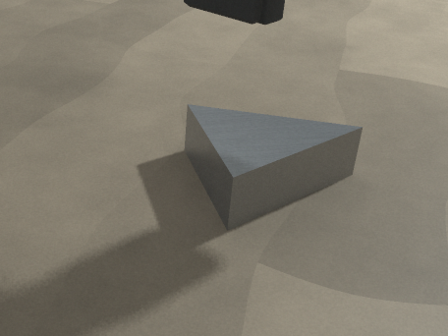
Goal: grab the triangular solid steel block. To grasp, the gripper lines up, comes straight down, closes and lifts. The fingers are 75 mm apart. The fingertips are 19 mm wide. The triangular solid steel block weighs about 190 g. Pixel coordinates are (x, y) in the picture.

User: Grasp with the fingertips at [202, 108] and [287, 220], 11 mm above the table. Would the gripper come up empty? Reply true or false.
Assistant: false
